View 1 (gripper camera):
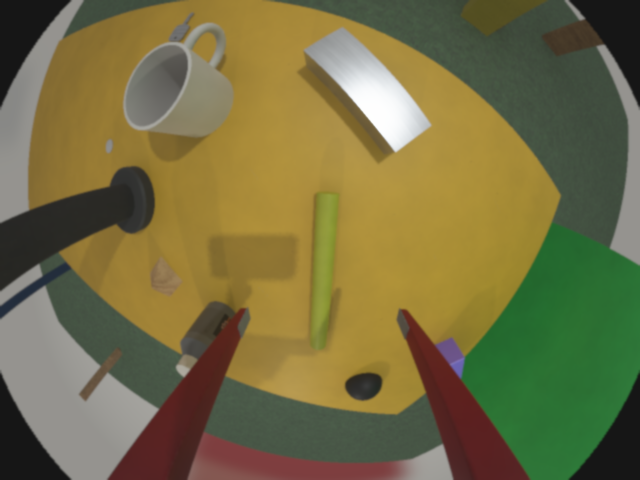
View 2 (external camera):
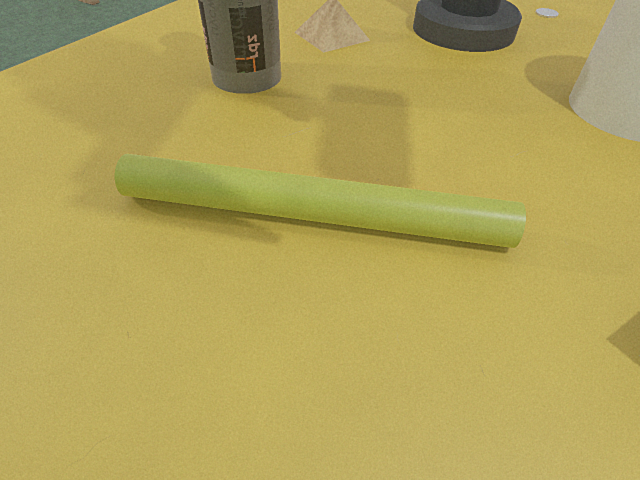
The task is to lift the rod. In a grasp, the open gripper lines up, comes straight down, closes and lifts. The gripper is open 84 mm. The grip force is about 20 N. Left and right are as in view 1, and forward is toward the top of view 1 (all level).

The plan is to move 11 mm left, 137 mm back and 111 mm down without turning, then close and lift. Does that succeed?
Yes.

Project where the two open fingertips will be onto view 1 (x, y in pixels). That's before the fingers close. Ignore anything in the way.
[283, 340] and [346, 342]

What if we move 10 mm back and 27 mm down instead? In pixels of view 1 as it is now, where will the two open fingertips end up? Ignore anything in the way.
[263, 301] and [384, 302]

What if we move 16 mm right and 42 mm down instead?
[288, 278] and [401, 278]

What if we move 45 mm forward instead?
[236, 236] and [411, 237]

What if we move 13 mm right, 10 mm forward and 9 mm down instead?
[271, 290] and [416, 289]

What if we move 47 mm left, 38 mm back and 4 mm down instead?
[203, 342] and [316, 355]

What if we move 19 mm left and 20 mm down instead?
[232, 292] and [360, 295]

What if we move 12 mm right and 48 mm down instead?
[283, 274] and [394, 274]

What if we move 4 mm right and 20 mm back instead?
[261, 338] and [397, 338]
